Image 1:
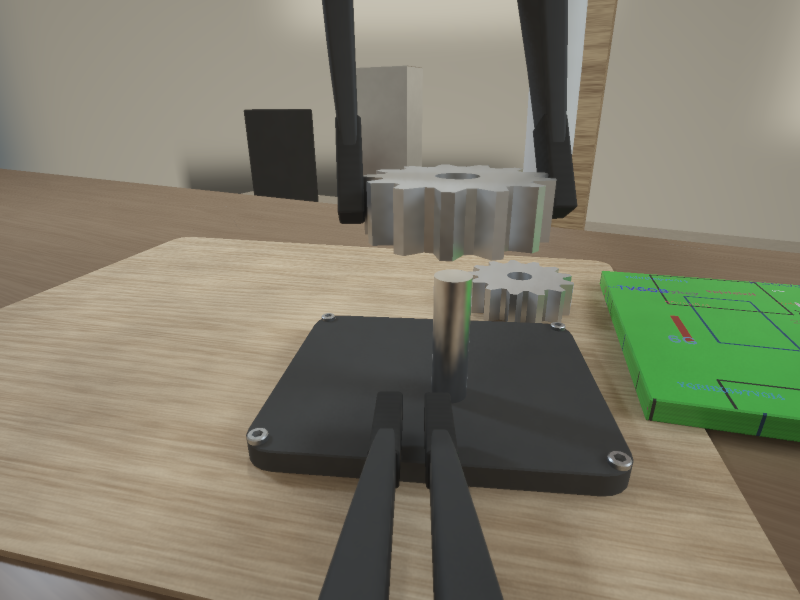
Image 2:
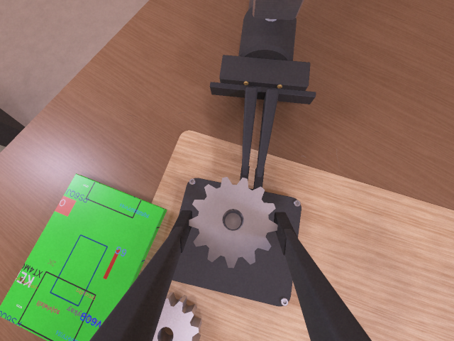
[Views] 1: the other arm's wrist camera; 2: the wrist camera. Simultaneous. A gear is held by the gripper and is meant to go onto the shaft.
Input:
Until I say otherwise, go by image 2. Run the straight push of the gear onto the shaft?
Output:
Yes. It's lined up and straight, so slide it straight on.
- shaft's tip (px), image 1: (453, 275)
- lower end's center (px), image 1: (455, 233)
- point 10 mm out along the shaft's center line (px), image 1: (454, 246)
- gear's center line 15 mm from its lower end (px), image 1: (457, 186)
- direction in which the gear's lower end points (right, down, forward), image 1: [0.01, 0.92, 0.38]
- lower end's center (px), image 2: (233, 220)
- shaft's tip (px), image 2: (233, 221)
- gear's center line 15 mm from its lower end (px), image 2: (233, 219)
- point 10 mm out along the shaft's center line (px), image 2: (233, 220)
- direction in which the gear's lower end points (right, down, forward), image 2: [0.03, 0.25, 0.97]
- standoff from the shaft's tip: 14 mm
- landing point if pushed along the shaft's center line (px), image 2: (233, 220)
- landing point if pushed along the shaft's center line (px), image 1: (453, 275)

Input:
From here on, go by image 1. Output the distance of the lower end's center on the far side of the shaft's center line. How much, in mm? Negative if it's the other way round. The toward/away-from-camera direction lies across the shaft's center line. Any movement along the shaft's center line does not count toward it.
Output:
0

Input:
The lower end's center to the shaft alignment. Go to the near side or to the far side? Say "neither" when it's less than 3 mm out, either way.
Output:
neither
